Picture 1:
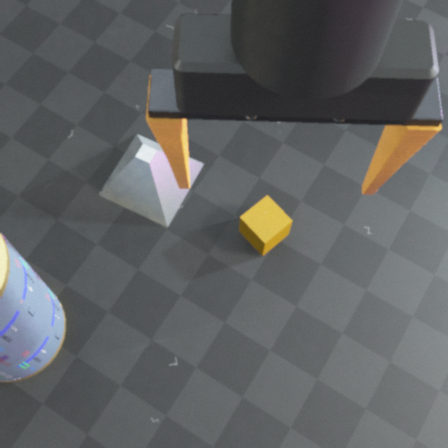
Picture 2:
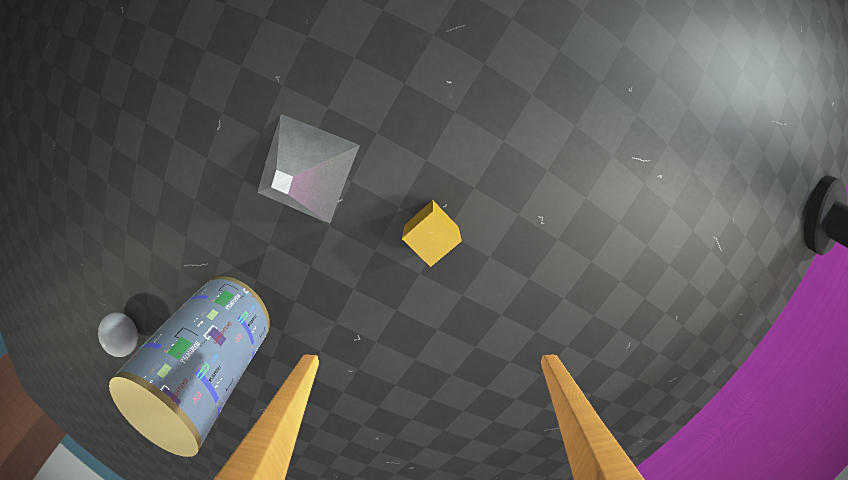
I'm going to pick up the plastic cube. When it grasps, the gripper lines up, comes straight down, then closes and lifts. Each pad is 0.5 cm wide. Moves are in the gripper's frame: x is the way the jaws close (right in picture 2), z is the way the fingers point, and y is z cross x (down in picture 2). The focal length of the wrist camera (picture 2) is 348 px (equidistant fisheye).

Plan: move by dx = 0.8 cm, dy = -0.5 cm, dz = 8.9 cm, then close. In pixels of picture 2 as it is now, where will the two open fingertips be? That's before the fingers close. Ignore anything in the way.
(369, 255) and (514, 255)

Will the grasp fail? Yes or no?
Yes
